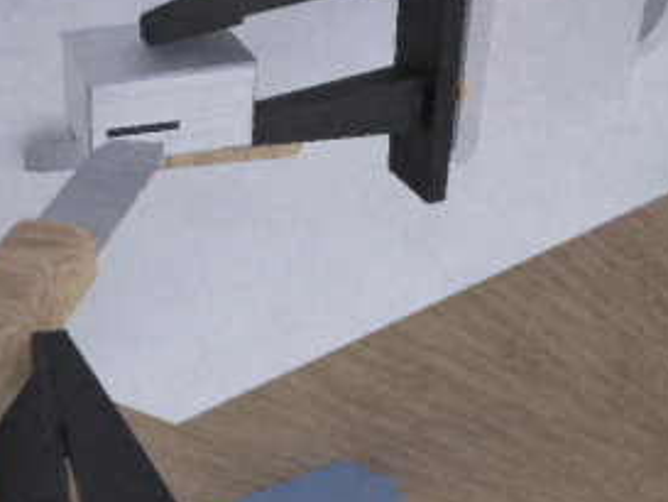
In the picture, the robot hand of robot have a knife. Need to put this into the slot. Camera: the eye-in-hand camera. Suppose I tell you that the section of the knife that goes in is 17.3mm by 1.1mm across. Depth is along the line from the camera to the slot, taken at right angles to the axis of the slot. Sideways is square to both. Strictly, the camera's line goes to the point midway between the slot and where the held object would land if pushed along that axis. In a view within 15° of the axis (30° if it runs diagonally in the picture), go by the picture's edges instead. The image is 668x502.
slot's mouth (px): (142, 129)
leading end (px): (138, 141)
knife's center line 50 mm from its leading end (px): (57, 248)
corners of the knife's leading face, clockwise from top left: (112, 138), (164, 142), (164, 145), (112, 140)
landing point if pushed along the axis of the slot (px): (127, 122)
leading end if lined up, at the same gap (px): (154, 149)
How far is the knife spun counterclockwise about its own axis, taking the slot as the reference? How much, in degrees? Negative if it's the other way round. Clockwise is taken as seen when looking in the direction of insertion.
3
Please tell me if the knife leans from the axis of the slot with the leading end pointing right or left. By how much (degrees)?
right, 28°
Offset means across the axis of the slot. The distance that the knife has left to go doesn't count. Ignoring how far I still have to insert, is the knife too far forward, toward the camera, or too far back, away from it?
It's too far forward.
